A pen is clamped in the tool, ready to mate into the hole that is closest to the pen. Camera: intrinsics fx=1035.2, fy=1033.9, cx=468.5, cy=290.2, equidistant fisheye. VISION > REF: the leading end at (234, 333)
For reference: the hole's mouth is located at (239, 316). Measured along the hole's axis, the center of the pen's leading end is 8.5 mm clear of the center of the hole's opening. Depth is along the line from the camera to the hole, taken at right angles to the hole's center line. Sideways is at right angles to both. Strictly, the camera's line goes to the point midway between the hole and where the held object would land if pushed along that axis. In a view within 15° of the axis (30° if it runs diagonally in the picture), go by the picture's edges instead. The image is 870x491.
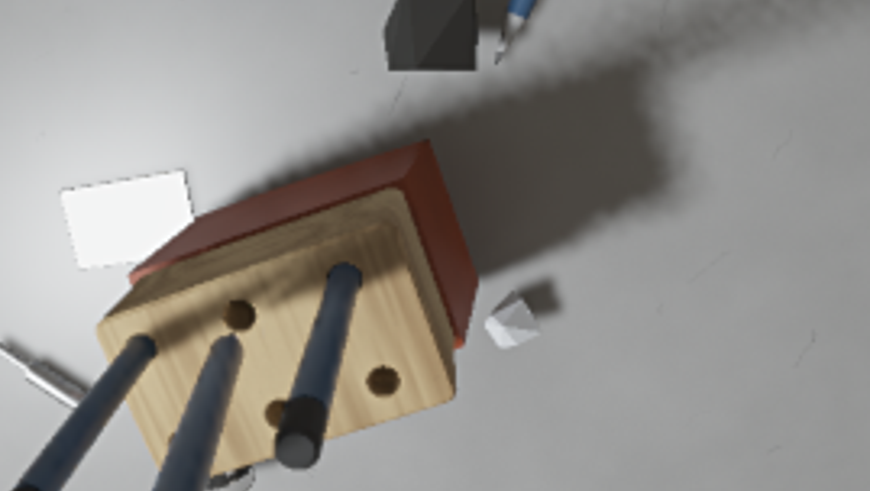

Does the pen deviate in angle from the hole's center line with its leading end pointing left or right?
left

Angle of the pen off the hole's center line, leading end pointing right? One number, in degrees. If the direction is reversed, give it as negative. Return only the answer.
-2

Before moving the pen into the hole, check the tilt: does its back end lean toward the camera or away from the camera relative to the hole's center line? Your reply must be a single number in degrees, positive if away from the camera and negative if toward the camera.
-7

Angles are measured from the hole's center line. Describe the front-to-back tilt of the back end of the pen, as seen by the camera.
Leaning toward the camera

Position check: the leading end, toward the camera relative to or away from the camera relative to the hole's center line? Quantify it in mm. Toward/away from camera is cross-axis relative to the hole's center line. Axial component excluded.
away, 1 mm

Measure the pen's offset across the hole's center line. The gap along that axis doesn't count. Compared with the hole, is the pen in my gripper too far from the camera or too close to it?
It's too far from the camera.
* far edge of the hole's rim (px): (232, 329)
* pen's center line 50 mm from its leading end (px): (211, 395)
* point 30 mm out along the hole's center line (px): (216, 358)
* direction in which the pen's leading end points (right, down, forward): [-0.13, -0.20, 0.97]
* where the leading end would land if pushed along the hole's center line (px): (240, 321)
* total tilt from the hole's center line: 8°
